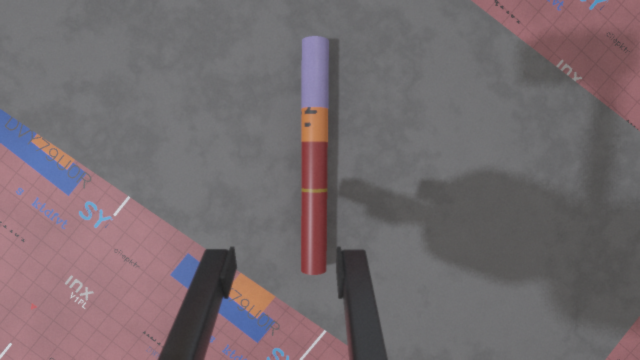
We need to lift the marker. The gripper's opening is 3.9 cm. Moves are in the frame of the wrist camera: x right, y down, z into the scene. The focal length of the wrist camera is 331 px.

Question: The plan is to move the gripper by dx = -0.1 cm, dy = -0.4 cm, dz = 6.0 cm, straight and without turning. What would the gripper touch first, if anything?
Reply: Nothing

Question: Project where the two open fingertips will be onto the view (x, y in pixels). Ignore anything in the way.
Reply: [260, 225] and [328, 225]

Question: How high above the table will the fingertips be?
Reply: 2.4 cm

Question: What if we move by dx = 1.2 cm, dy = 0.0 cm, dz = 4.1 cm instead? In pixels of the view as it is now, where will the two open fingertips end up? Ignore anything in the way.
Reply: [279, 238] and [355, 238]

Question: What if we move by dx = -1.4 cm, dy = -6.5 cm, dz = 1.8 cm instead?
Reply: [215, 99] and [303, 101]

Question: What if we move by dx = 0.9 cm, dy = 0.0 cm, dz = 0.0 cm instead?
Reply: [259, 256] and [359, 256]

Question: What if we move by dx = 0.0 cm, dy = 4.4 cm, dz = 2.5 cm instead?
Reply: [249, 337] and [333, 337]

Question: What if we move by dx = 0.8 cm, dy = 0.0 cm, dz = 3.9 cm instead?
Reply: [271, 238] and [348, 239]

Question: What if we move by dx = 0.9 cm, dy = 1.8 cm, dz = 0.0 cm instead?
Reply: [258, 301] and [358, 301]

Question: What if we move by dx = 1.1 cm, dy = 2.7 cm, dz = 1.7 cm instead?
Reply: [270, 308] and [358, 308]
